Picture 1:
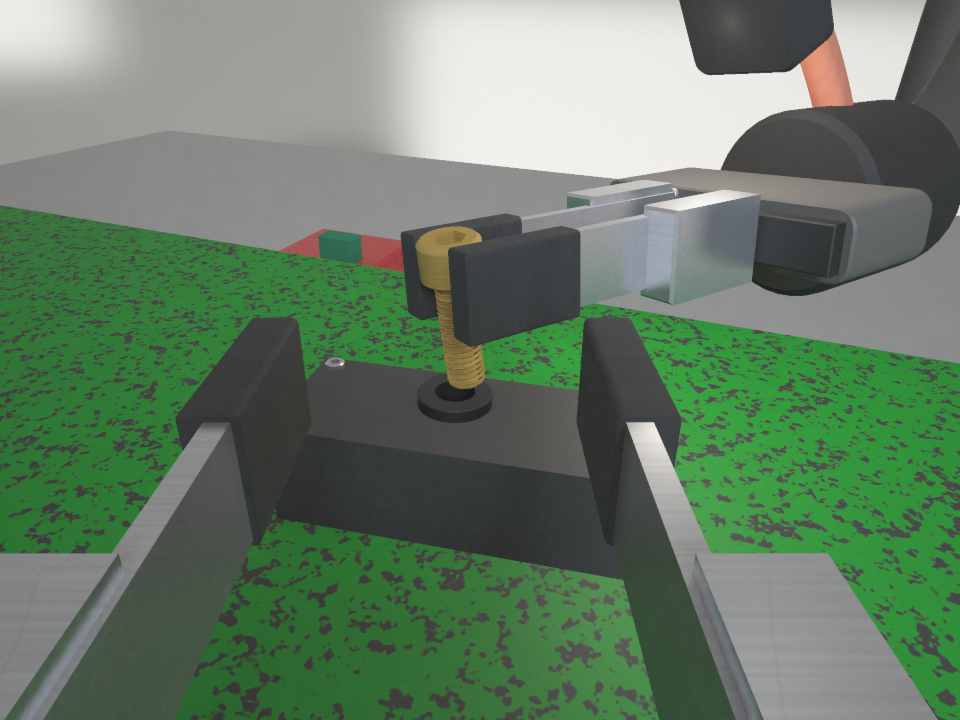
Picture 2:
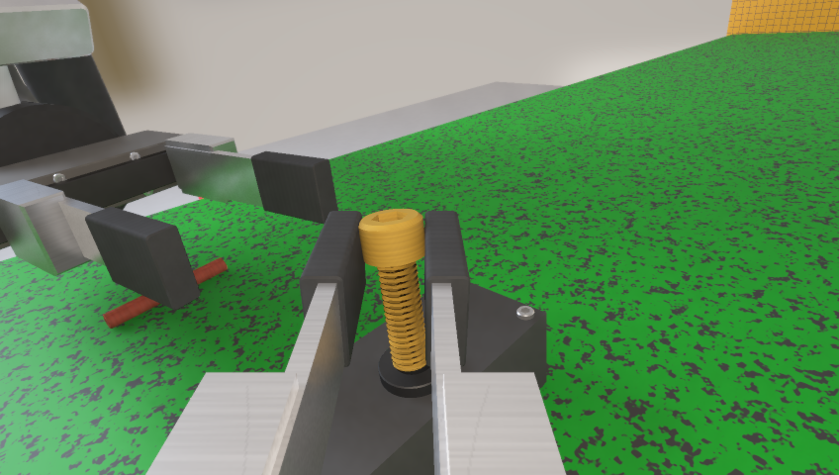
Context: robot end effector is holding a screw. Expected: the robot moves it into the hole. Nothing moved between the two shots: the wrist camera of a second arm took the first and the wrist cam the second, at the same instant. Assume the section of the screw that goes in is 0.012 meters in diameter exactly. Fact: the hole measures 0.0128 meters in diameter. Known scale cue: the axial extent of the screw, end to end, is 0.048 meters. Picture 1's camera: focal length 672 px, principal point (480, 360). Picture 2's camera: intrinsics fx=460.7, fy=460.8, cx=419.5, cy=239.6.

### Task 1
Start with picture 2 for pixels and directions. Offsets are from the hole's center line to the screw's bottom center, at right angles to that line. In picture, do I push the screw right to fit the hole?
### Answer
Yes

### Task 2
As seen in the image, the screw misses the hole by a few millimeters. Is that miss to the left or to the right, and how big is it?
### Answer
To the left, 1 mm

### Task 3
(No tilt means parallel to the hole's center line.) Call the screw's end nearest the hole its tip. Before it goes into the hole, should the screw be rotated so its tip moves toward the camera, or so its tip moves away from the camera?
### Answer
It should be rotated so its tip moves away from the camera.

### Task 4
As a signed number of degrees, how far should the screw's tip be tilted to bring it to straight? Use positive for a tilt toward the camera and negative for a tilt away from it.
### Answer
-8°

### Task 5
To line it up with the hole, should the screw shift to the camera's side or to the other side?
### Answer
the other side

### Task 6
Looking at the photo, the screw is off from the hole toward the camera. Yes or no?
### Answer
Yes
